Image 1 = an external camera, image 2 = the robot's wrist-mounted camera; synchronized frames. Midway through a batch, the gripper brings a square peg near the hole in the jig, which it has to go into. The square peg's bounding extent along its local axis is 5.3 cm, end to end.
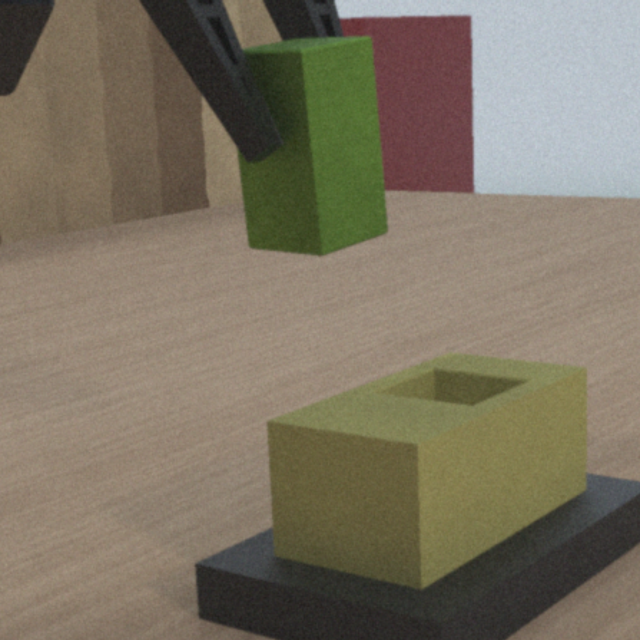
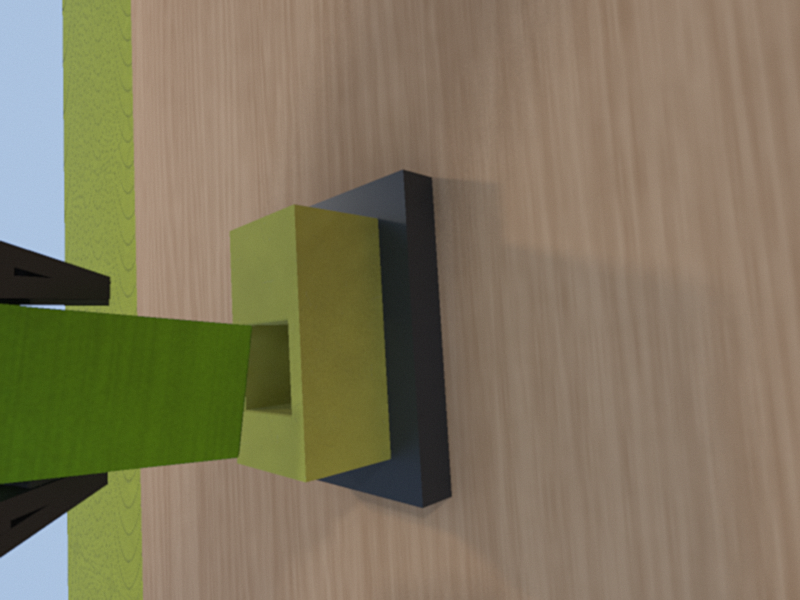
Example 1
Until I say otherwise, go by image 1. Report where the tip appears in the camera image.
(318, 241)
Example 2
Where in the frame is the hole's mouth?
(451, 385)
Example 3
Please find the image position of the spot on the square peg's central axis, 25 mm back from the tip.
(309, 150)
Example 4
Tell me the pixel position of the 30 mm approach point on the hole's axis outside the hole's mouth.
(449, 272)
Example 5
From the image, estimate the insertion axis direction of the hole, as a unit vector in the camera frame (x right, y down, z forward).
[0.04, 0.96, 0.27]
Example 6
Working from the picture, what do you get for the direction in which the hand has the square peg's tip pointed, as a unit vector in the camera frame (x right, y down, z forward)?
[0.10, 0.93, 0.34]
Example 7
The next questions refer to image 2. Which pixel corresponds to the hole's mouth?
(264, 367)
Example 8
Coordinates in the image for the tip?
(218, 383)
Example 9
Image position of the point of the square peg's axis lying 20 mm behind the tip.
(122, 383)
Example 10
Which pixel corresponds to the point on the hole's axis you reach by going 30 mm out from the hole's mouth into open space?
(173, 375)
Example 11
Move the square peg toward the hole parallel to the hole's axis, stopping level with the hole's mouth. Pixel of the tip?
(343, 370)
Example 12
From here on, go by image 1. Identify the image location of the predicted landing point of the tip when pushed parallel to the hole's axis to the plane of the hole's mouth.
(324, 368)
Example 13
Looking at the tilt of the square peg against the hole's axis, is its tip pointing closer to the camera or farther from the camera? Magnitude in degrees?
5 deg farther
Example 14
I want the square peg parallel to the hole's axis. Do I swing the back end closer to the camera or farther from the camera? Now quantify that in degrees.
5 deg farther
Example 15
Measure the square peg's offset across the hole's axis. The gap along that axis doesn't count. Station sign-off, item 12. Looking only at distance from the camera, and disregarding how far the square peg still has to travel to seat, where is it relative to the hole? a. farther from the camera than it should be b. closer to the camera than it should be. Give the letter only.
a
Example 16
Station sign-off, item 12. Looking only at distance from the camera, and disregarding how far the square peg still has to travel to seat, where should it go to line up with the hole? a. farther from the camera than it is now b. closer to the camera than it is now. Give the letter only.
b
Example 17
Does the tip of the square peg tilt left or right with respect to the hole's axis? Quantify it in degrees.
3 deg right
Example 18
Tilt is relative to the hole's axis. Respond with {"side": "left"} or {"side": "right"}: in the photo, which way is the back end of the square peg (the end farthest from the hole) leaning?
{"side": "left"}
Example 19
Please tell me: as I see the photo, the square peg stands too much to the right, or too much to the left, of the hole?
Too much to the left
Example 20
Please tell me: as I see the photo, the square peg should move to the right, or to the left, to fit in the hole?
To the right
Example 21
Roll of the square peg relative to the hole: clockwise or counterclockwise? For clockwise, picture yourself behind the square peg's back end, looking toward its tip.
clockwise
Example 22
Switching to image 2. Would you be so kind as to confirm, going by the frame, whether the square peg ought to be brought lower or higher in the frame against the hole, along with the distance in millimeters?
Higher, 3.1 mm
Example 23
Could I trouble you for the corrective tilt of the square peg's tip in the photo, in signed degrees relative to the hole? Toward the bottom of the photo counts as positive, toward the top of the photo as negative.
-6°
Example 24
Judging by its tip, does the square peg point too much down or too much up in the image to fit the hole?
down
